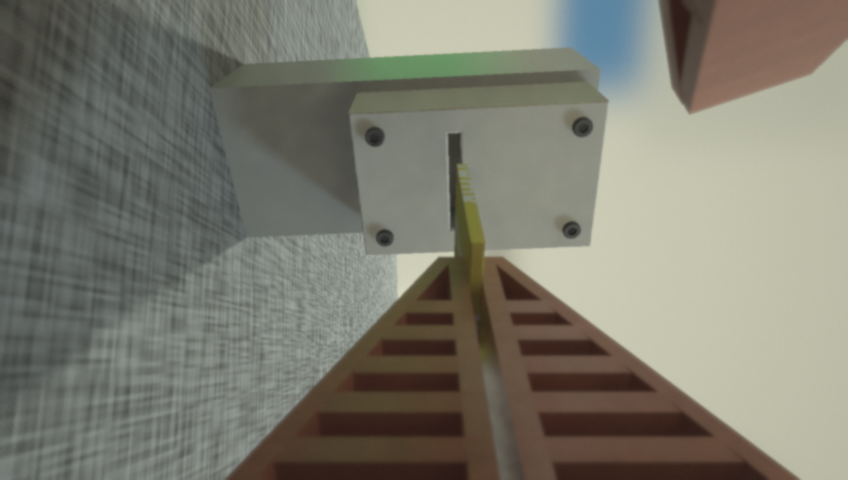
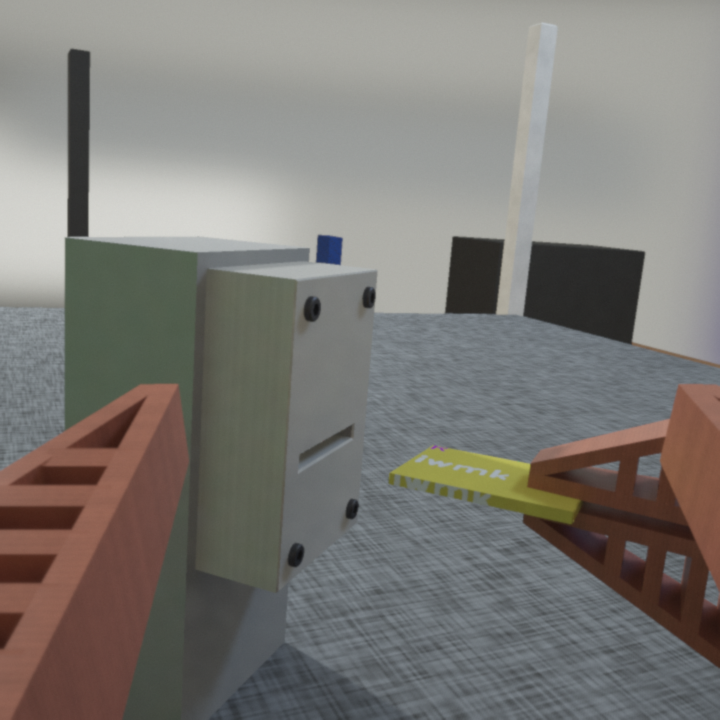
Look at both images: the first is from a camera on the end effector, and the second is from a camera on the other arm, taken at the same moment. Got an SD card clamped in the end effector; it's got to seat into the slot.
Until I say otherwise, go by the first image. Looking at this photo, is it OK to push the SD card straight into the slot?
No. Turn the SD card 3° anticlockwise, as seen from its rear end. Then slide it straight in.
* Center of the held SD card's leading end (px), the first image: (460, 217)
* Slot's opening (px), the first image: (455, 183)
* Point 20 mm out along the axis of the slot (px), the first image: (460, 223)
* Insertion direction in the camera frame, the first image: [0.00, -0.50, 0.87]
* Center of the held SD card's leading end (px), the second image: (411, 463)
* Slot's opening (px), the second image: (328, 446)
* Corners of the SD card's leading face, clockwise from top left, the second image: (388, 472), (432, 444), (431, 454), (387, 483)
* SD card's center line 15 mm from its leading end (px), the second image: (488, 478)
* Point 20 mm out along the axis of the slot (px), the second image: (423, 466)
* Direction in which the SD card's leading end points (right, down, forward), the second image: [-0.91, -0.14, 0.39]
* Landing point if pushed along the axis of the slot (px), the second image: (328, 445)
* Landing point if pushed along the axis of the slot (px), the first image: (455, 183)

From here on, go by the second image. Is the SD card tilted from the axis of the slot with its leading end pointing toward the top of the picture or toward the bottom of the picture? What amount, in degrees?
0°

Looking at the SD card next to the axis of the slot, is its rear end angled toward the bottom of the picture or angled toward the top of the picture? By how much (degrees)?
0°
